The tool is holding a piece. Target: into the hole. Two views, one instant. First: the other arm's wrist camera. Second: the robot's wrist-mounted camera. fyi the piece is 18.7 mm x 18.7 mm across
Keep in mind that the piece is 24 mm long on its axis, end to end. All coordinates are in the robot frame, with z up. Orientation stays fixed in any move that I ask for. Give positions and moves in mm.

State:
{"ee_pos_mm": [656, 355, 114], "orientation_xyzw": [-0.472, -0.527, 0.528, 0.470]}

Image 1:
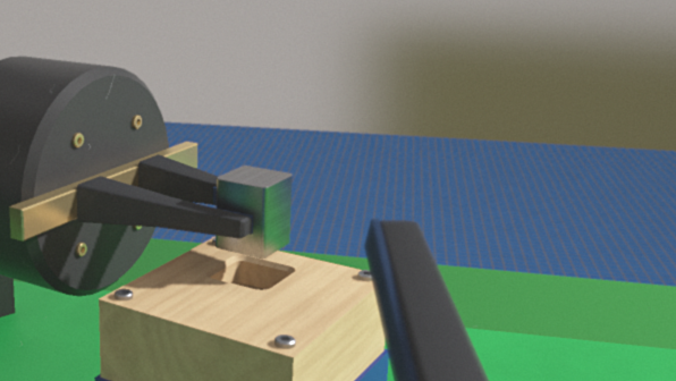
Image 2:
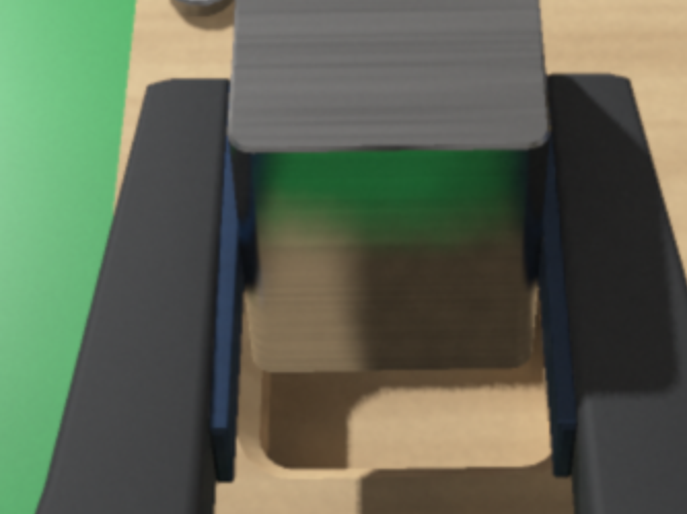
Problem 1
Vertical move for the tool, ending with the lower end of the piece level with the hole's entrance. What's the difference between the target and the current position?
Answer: [0, 0, -9]
